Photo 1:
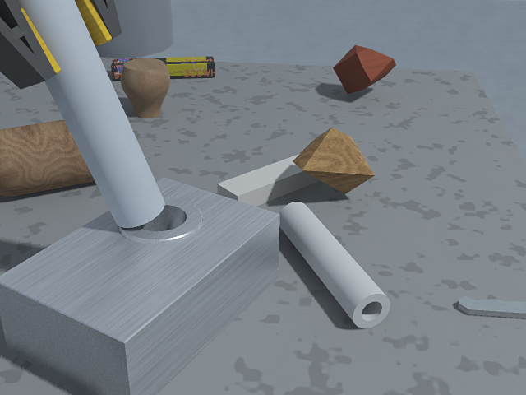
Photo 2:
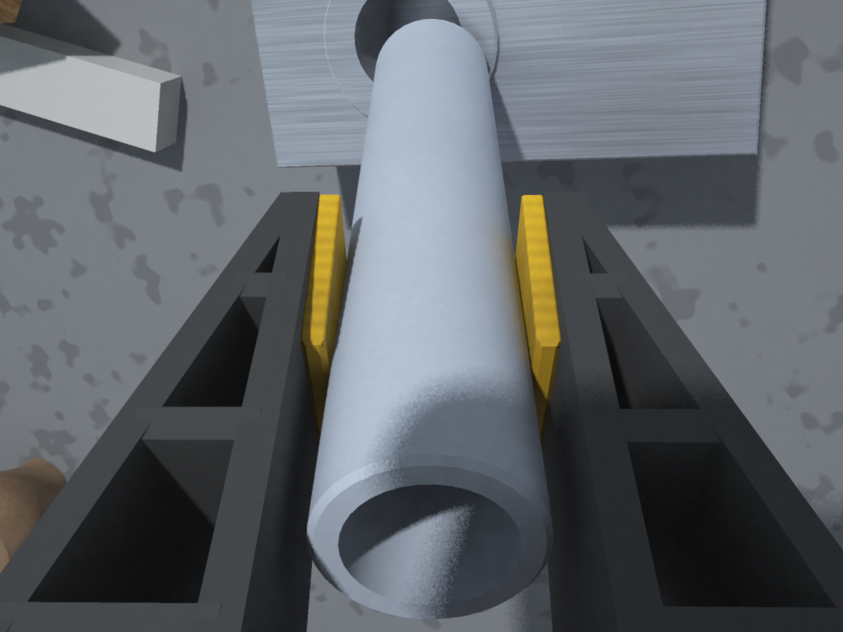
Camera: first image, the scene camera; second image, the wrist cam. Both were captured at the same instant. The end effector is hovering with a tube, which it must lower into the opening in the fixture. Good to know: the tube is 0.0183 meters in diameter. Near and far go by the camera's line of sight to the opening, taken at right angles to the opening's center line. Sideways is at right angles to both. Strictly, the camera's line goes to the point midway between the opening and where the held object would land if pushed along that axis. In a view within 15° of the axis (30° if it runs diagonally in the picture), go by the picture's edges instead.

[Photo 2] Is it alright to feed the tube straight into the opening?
No. Swing the tube's tail end 16° up in the image and 7° farther from the camera, pivoting on its tip. Move the tube 6.6 mm up in the image and 1.6 mm farther from the camera. Then slide it straight in.
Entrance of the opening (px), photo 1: [160, 217]
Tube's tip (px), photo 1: [140, 211]
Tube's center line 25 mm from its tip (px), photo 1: [111, 151]
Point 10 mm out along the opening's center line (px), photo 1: [158, 192]
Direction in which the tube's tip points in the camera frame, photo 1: [0.28, 0.80, 0.53]
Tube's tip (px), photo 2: [431, 75]
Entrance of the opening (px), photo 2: [407, 40]
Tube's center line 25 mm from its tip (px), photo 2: [431, 140]
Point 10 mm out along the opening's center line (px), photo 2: [390, 49]
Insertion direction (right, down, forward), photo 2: [0.25, -0.41, 0.88]
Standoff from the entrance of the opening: 2.9 mm
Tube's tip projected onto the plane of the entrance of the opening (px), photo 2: [435, 72]
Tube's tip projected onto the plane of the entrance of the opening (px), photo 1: [140, 218]
